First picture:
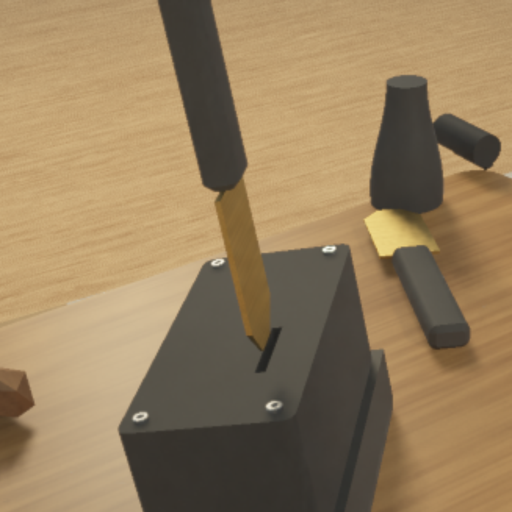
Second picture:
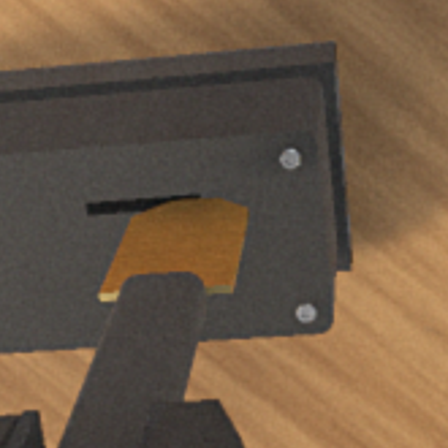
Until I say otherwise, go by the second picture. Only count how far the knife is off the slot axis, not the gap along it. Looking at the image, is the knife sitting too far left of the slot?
No
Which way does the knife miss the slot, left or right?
right
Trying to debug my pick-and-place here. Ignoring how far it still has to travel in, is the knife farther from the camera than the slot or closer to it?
Closer
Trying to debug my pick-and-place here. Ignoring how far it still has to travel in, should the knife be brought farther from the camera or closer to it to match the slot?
Farther
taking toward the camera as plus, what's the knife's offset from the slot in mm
+8.3 mm
